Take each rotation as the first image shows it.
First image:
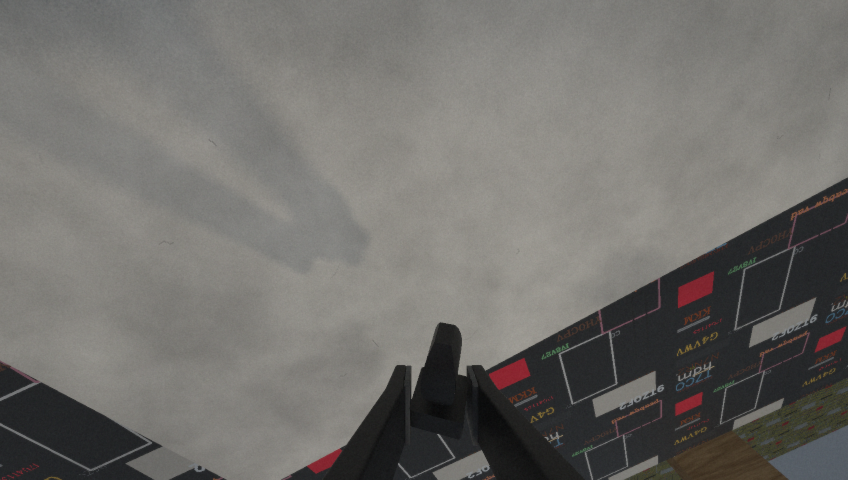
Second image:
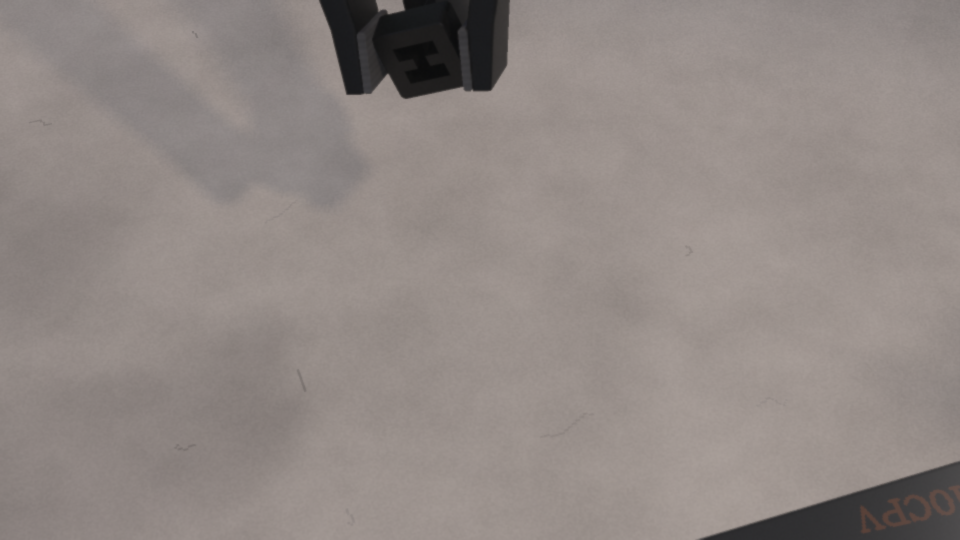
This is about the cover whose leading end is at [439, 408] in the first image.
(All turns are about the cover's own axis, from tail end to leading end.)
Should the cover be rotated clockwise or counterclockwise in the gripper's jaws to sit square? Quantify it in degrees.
14° counterclockwise
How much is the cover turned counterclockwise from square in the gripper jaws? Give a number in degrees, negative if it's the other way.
-14
